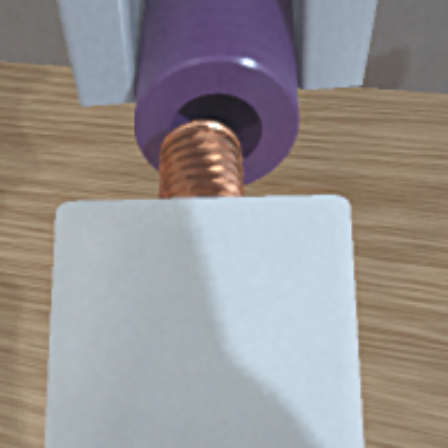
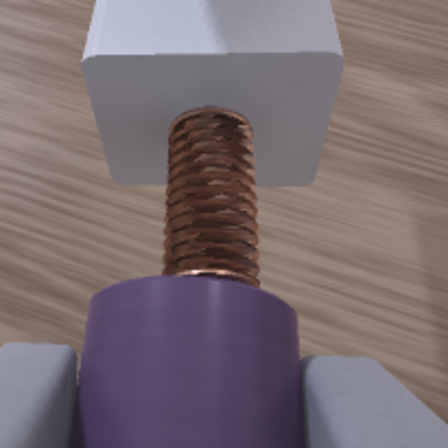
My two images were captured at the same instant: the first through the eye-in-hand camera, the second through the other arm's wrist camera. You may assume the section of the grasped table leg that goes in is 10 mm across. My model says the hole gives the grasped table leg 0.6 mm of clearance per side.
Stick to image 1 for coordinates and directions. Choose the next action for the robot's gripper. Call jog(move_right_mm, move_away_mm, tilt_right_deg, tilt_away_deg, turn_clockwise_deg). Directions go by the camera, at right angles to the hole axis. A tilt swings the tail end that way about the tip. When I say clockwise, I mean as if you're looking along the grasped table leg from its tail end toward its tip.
jog(1.8, -0.7, -1, 0, 0)

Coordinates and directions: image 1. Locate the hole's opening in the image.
(215, 133)

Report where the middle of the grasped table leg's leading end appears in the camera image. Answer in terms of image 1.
(200, 151)

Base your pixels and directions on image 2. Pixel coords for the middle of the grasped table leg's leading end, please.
(210, 293)

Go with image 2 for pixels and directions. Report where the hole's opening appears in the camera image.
(191, 312)

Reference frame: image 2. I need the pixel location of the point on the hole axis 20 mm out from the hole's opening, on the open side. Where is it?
(198, 138)

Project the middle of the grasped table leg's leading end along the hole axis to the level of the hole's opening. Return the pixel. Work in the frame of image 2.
(210, 315)

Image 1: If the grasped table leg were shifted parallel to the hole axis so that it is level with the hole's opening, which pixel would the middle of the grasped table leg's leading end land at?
(201, 138)
